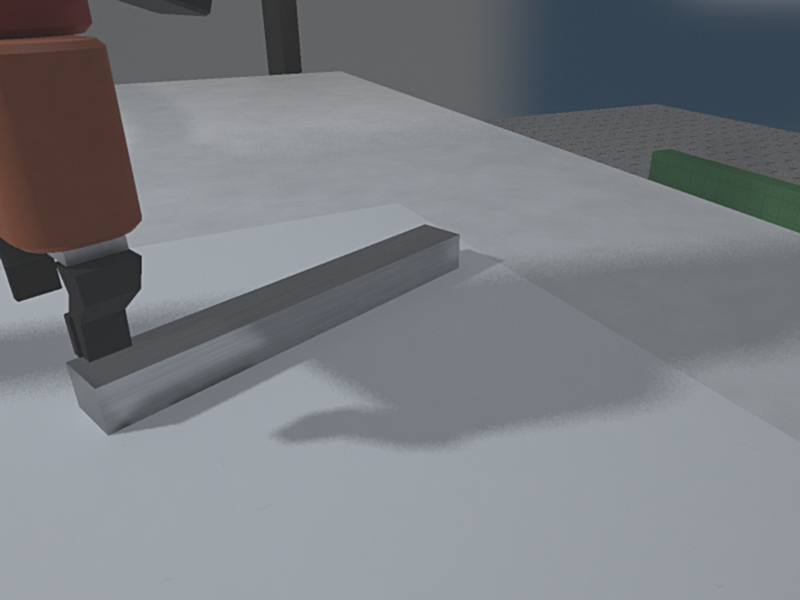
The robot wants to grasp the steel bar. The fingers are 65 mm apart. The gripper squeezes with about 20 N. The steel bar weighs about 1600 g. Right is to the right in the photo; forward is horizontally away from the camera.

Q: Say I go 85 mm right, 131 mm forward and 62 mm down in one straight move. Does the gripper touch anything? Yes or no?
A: Yes
